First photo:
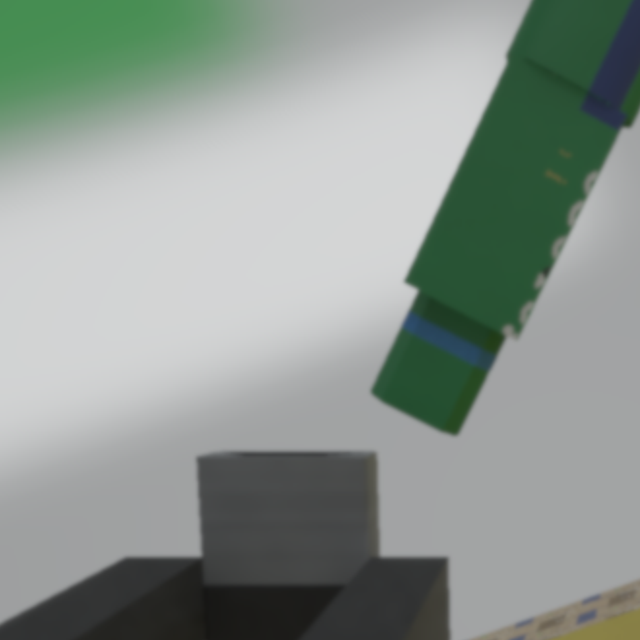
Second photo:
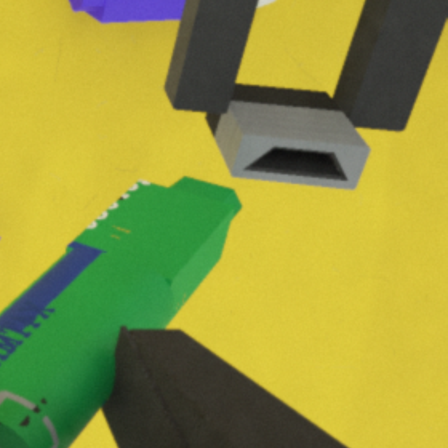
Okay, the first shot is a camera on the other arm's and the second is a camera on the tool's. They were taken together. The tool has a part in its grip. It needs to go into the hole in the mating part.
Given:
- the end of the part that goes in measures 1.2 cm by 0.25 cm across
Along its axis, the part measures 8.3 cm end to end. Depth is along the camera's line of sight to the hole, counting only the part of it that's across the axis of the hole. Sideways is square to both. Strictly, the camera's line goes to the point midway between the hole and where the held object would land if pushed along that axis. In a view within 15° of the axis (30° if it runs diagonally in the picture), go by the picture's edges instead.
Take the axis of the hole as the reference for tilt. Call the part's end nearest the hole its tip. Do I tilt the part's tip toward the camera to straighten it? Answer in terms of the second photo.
Yes.
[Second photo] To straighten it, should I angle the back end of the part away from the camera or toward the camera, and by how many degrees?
Away from the camera, 17.7 degrees
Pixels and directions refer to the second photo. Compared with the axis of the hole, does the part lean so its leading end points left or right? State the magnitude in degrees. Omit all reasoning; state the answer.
right, 20.8°
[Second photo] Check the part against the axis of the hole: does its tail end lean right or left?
left
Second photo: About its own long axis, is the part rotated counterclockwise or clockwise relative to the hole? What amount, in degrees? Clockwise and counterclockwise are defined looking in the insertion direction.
counterclockwise, 1.7°
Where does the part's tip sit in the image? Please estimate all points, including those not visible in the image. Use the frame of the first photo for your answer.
[412, 416]
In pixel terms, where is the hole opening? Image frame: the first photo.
[289, 453]
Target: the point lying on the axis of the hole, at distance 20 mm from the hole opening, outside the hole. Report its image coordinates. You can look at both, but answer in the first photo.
[282, 279]
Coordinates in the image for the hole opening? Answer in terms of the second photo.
[299, 162]
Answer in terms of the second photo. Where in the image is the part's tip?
[207, 188]
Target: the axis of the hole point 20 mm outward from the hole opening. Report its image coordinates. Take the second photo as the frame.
[334, 220]
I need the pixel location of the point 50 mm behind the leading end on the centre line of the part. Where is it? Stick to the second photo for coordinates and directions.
[87, 317]
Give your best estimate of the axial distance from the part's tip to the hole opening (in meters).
0.004 m
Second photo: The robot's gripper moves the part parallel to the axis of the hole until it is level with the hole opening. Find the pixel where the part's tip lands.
[203, 177]
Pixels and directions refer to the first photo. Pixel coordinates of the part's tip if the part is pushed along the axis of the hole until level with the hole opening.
[412, 450]
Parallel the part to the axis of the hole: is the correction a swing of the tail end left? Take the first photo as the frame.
yes
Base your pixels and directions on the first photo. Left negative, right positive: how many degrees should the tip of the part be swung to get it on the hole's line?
26.3°
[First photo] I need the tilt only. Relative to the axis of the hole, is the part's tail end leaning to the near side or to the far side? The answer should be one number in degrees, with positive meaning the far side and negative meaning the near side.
-6.9
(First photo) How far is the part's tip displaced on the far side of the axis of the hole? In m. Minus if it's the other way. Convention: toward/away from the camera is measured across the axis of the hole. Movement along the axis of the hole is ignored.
0.002
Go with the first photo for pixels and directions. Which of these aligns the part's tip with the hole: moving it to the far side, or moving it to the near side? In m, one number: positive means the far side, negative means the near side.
-0.002
